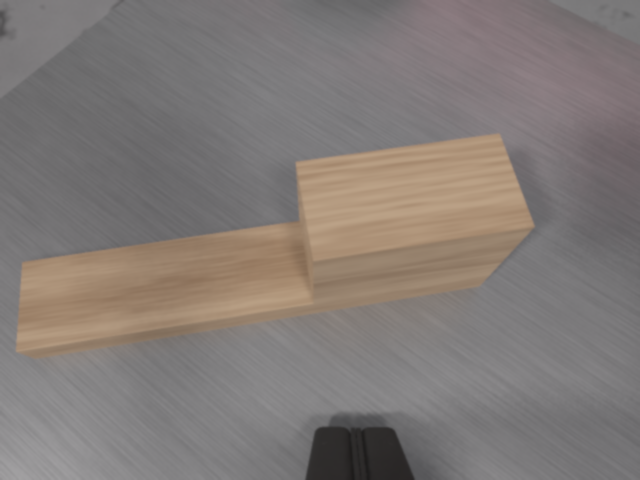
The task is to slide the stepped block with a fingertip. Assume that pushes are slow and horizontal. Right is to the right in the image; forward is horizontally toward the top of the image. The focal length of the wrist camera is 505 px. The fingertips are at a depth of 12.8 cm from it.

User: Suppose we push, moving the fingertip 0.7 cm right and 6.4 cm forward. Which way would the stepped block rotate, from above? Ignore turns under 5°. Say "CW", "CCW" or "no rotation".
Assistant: CCW
